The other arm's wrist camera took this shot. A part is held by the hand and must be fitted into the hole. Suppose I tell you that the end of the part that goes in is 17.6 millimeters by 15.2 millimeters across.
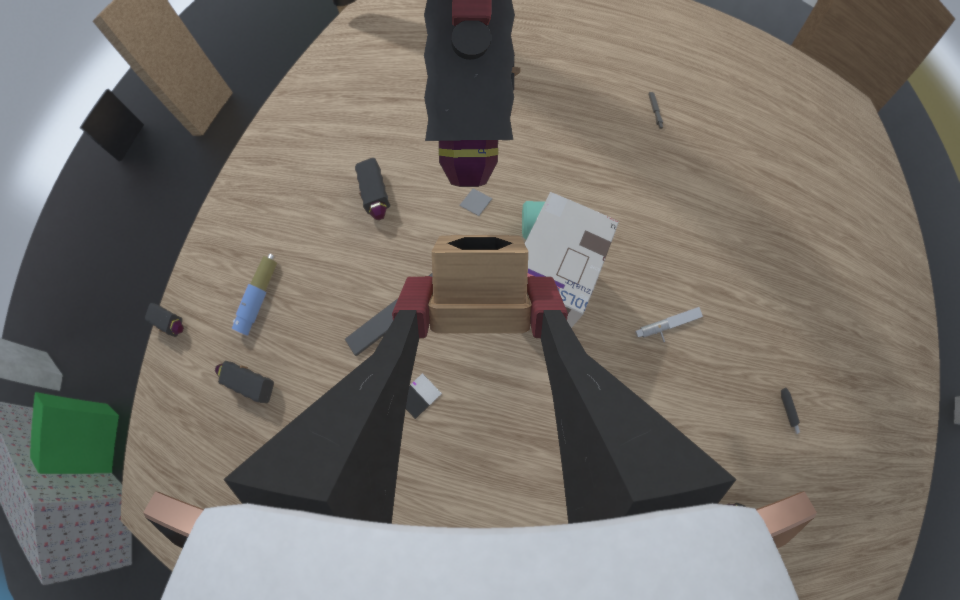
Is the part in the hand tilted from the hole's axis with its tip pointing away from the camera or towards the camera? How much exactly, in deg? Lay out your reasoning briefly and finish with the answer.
If it were straight, the part would be seen about 87° from end-on
It's seen about 80° from end-on
Its tail end leans 87 - 80 = 7° towards the camera, so its tip points away from the camera
Answer: away, 7°
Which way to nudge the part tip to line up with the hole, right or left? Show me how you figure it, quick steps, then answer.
Tip at (468, 184), hole at (480, 242)
Gap along the axis ≈ 17.5 mm
Pushed straight in, it lands at (469, 240)
Its miss has a component of 10.9 px left
Scale that way ≈ 3.26 px/mm
Offset = 10.9 / 3.26 = 3.3 mm
Answer: right
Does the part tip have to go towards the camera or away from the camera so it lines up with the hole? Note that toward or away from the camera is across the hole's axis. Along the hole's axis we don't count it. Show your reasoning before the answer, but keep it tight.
Tip at (468, 184), hole at (480, 242)
Gap along the axis ≈ 17.5 mm
Pushed straight in, it lands at (469, 240)
Its miss has a component of 2.6 px away from the camera
Scale that way ≈ 0.69 px/mm
Offset = 2.6 / 0.69 = 3.8 mm
Answer: towards
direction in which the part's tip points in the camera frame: [0.00, 0.89, 0.46]
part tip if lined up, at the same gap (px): (480, 185)
